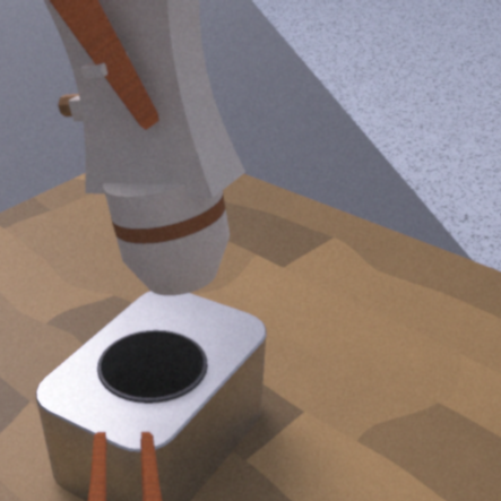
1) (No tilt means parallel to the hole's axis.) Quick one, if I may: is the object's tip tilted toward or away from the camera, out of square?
Toward
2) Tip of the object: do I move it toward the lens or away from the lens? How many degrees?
Away from the lens, 7.6°
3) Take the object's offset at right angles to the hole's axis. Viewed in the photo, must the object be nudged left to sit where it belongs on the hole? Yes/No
Yes
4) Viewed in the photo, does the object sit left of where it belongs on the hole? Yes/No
No
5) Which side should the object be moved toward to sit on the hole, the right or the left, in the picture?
left
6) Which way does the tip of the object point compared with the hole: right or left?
Right
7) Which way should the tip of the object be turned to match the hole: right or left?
Left
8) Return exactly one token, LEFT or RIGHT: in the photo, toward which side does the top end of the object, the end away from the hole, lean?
LEFT
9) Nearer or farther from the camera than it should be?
nearer
